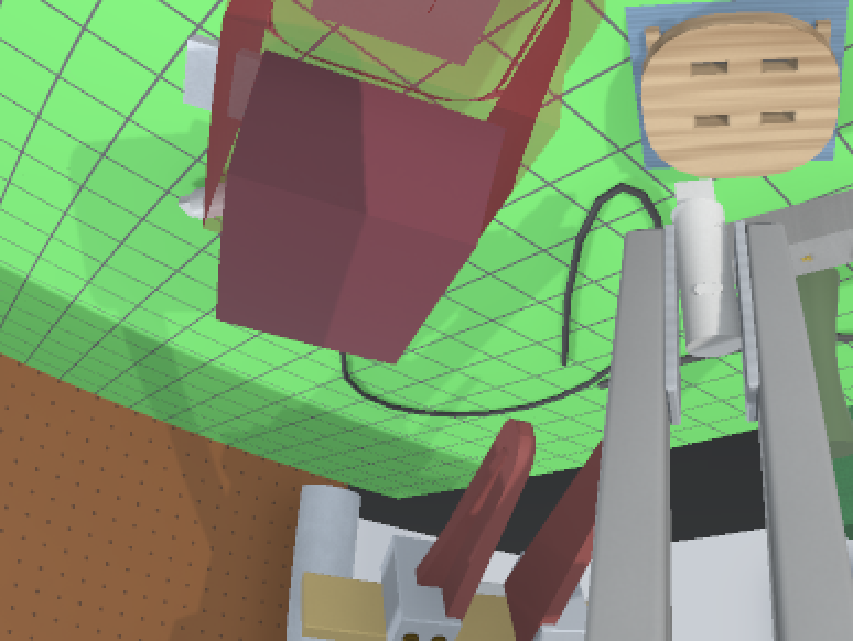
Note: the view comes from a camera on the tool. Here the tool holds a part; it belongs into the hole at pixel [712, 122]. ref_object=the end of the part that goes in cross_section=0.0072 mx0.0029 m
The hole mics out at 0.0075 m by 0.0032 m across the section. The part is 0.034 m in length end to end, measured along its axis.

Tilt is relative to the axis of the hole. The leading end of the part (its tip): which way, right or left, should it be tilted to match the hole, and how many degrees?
Right, 4°
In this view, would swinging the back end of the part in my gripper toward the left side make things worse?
No
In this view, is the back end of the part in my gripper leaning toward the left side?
No
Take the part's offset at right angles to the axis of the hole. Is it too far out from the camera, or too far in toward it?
Too far in toward the camera, 5.1 mm.
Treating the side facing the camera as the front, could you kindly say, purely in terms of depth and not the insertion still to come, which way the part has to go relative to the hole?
Toward the back
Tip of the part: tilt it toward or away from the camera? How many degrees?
Away, 10°
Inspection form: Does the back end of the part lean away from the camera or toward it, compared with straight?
The back end leans 10° away from the camera.
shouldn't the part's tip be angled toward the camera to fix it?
no
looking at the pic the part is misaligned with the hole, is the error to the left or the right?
to the left
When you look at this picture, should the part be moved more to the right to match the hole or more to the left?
right
